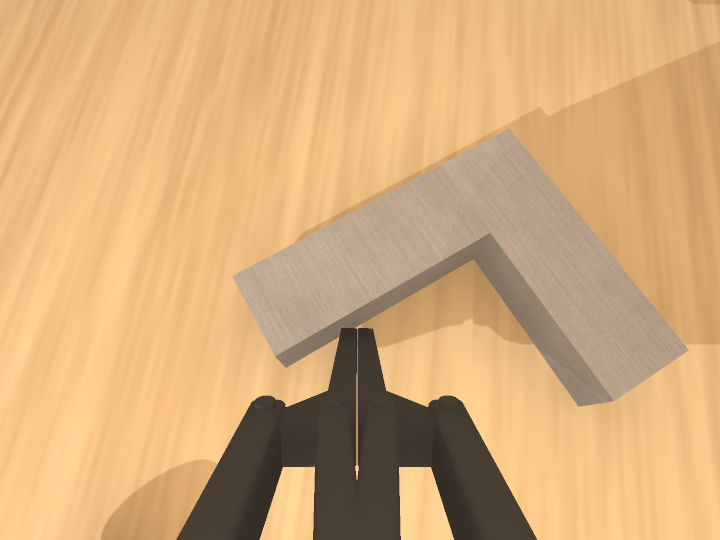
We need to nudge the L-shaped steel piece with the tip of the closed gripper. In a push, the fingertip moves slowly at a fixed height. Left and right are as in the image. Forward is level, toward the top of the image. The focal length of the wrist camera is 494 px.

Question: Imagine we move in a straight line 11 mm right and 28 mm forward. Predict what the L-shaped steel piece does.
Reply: It slides, and turns clockwise by about 20° (seen from above).

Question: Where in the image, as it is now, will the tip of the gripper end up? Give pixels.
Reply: [389, 263]

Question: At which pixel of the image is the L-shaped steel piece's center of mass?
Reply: [459, 265]

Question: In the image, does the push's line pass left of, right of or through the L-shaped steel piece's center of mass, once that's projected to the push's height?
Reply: Left of it

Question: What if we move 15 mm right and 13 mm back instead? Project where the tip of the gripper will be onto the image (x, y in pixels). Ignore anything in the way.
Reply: [404, 385]

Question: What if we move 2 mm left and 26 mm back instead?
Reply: [348, 428]

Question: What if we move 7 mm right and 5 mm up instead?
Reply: [380, 341]

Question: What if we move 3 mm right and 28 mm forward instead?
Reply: [365, 263]
